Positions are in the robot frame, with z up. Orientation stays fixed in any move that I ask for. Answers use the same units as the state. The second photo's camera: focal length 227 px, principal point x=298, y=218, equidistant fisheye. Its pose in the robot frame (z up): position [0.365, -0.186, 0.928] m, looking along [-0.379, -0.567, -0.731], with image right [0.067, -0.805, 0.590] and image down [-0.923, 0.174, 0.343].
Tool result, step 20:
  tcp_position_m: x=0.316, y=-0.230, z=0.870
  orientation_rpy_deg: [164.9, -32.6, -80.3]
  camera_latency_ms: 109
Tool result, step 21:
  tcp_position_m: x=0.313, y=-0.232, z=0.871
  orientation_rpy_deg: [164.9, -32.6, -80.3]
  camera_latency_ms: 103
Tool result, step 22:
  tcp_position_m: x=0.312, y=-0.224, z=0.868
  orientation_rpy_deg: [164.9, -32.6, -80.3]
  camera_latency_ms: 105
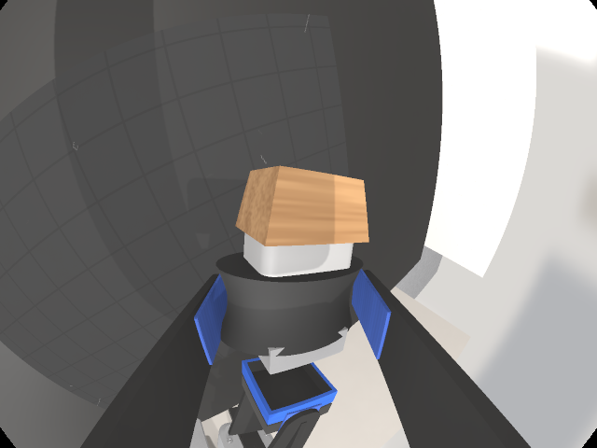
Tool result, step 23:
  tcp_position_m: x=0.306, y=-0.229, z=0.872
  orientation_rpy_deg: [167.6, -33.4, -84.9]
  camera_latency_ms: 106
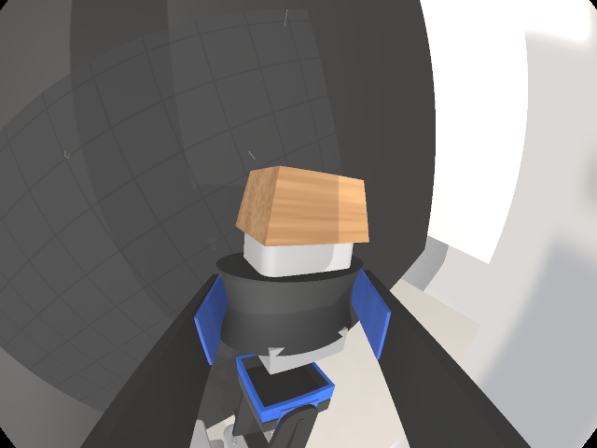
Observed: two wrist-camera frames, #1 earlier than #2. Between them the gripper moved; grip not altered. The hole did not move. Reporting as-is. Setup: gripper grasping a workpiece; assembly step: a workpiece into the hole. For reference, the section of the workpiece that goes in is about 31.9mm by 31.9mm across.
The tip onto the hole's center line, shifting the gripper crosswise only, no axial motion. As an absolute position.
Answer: x=0.305, y=-0.229, z=0.869
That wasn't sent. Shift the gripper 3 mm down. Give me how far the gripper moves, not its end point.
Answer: x=0.000, y=0.000, z=-0.003
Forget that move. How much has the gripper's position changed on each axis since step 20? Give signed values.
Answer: x=-0.010, y=0.001, z=0.002
